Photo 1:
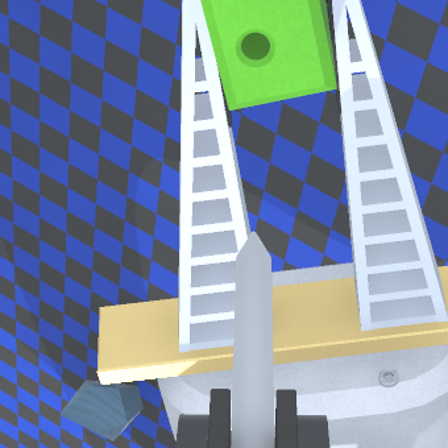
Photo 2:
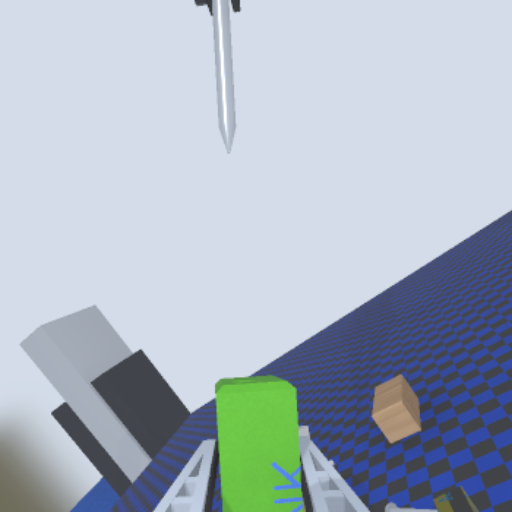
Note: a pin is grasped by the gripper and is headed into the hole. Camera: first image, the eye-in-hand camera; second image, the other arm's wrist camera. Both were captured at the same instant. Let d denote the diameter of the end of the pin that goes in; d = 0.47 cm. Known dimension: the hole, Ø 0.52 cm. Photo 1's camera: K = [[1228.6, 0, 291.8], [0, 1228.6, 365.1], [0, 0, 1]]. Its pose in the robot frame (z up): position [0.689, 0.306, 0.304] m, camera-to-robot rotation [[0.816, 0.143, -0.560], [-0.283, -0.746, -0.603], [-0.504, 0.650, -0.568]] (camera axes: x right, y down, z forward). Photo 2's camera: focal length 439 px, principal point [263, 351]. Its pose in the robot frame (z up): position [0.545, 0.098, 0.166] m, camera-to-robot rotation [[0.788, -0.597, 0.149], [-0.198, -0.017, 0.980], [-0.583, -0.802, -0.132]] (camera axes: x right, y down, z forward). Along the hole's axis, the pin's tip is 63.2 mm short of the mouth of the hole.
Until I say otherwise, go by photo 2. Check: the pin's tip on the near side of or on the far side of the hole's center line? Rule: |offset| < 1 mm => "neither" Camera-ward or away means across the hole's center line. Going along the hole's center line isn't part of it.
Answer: neither
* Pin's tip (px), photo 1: [253, 233]
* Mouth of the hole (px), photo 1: [255, 48]
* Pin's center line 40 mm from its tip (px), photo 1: [252, 419]
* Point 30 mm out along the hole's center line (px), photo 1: [254, 123]
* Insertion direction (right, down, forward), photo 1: [-0.02, -0.60, 0.80]
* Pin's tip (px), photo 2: [228, 152]
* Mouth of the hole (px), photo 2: [242, 381]
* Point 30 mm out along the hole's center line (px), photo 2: [236, 273]
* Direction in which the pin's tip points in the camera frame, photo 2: [0.06, 1.00, 0.00]
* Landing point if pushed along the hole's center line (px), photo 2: [242, 381]
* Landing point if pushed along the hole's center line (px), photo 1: [255, 49]
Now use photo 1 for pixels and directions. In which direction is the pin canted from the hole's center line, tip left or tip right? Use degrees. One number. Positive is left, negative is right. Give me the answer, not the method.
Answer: 0
